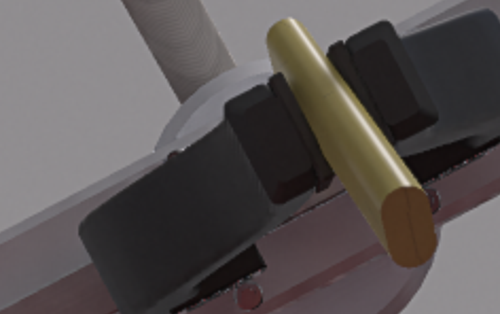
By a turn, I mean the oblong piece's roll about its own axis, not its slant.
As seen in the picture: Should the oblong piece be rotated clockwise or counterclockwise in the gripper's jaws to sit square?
Counterclockwise
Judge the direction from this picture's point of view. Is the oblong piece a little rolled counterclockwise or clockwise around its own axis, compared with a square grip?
Clockwise
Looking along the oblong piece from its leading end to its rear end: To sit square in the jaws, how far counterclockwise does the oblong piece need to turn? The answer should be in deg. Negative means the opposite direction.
+10
